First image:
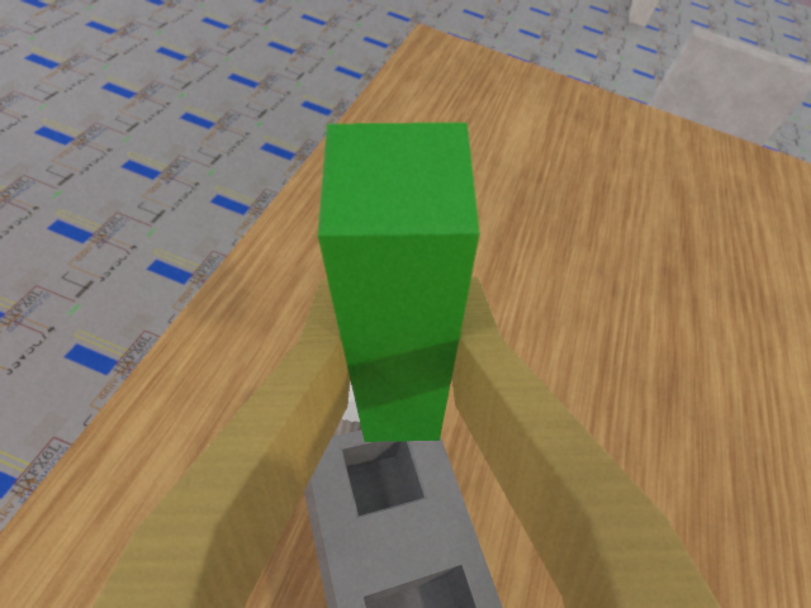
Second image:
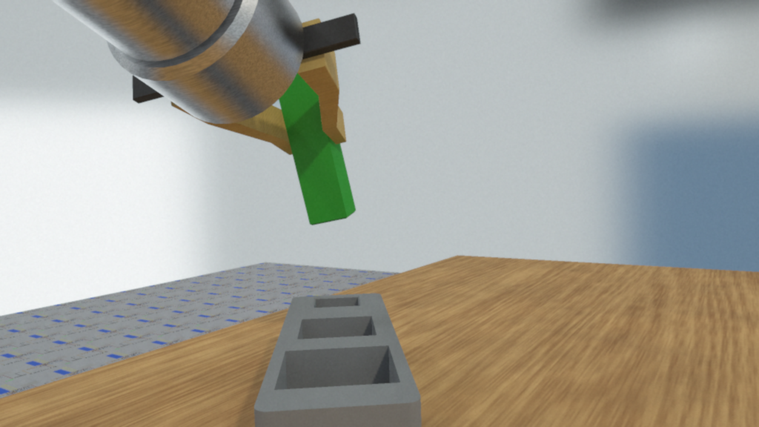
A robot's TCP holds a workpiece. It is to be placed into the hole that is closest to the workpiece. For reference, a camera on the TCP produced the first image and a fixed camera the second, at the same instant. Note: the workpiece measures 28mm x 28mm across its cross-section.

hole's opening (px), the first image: (383, 472)
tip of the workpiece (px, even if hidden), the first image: (401, 406)
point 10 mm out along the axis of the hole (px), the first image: (386, 464)
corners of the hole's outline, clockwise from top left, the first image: (342, 448), (404, 434), (425, 497), (358, 515)
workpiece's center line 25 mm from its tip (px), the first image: (401, 381)
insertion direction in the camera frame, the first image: [-0.18, 0.59, 0.79]
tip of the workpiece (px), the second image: (333, 218)
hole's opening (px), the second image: (336, 301)
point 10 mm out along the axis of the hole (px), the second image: (336, 287)
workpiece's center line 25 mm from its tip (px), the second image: (325, 185)
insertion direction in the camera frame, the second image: [0.03, 1.00, 0.06]
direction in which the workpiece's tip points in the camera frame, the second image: [0.22, 0.97, 0.13]
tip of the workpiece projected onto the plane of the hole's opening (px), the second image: (336, 299)
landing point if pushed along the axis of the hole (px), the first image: (380, 462)
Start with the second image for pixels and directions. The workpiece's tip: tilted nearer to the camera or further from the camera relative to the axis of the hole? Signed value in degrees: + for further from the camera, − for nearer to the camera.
3
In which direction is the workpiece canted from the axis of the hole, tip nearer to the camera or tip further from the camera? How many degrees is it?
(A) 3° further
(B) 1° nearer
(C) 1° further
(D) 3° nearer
A
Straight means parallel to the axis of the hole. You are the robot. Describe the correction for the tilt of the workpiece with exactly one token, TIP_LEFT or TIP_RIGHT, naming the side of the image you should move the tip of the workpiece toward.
TIP_LEFT
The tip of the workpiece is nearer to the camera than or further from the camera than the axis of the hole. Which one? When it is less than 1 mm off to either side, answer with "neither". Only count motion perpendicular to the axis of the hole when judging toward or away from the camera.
further
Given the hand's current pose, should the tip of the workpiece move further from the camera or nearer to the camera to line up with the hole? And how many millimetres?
4.9 mm nearer
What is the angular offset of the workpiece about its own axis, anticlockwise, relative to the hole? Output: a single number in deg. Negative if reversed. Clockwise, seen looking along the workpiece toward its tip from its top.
-16
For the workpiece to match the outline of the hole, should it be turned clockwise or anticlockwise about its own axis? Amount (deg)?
16° anticlockwise
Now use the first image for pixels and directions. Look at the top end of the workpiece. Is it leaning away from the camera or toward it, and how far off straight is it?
Toward the camera, 10 degrees
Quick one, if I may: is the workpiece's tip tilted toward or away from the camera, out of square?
Away
